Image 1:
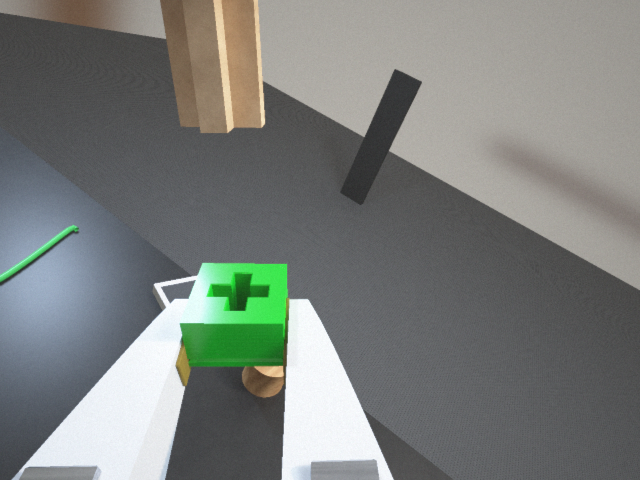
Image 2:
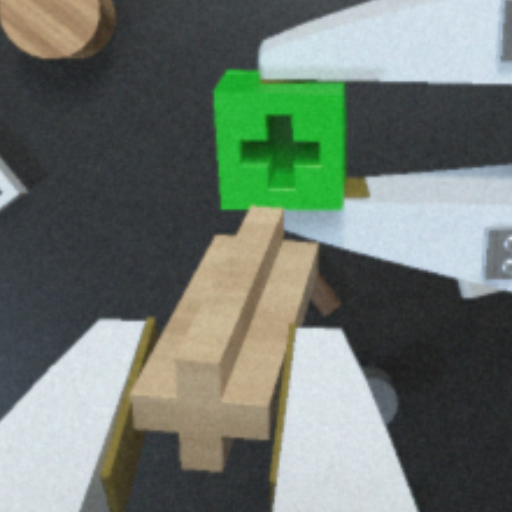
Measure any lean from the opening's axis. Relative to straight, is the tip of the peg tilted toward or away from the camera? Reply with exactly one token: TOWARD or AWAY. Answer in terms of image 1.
TOWARD
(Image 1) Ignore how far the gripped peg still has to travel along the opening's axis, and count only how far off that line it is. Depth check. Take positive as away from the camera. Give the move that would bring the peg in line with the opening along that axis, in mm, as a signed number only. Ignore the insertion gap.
+4.2
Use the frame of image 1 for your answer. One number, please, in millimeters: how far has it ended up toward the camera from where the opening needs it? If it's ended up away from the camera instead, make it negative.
+4.2 mm
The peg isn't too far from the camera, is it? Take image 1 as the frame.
No, it isn't.
